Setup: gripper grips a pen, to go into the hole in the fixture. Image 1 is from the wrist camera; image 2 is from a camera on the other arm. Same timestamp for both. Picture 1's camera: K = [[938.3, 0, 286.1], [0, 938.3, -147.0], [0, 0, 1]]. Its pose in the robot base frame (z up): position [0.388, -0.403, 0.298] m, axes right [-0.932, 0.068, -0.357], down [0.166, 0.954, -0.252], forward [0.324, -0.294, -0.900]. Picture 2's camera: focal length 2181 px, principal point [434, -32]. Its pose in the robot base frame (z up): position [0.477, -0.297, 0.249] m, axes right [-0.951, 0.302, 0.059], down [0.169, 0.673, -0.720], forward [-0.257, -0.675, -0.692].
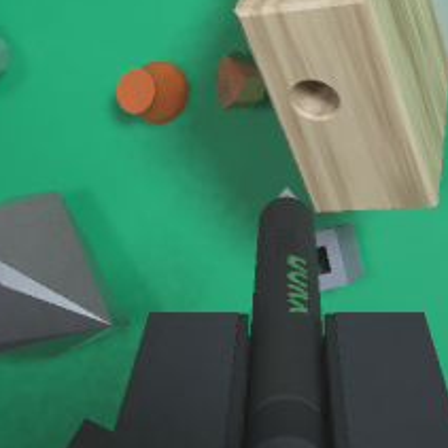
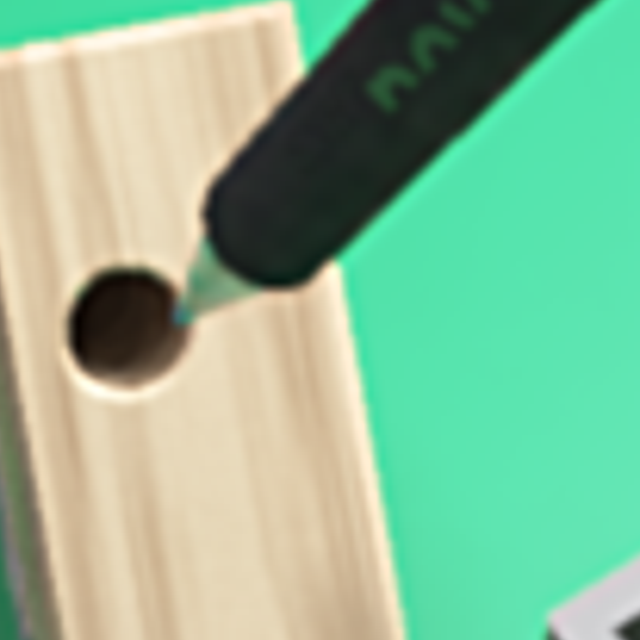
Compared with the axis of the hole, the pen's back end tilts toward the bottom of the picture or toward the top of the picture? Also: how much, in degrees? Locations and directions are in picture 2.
27 degrees up
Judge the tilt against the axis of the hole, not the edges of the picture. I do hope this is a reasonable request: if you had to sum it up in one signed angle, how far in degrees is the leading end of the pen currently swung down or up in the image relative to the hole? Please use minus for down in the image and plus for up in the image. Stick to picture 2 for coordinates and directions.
-27°
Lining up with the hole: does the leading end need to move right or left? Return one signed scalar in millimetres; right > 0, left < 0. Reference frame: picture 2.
-0.4
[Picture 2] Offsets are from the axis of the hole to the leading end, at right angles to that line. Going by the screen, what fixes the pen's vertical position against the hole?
Bring it lower
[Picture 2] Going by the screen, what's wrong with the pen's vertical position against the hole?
It's high
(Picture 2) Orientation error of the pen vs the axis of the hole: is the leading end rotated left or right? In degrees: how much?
14 degrees left
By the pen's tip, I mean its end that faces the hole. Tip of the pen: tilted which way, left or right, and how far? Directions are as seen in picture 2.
14° to the left
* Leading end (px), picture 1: [286, 190]
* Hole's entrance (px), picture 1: [314, 100]
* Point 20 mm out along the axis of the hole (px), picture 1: [296, 168]
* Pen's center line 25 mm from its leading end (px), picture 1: [286, 244]
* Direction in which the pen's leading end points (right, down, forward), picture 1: [0.00, 0.00, 1.00]
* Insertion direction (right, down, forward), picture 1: [0.21, -0.47, 0.85]
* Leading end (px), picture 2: [179, 319]
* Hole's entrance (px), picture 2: [127, 331]
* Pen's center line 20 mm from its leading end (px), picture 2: [287, 204]
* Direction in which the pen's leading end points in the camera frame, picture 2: [-0.45, 0.50, 0.74]
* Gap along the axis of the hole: 29.3 mm
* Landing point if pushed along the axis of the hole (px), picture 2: [133, 286]
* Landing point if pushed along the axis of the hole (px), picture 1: [314, 87]
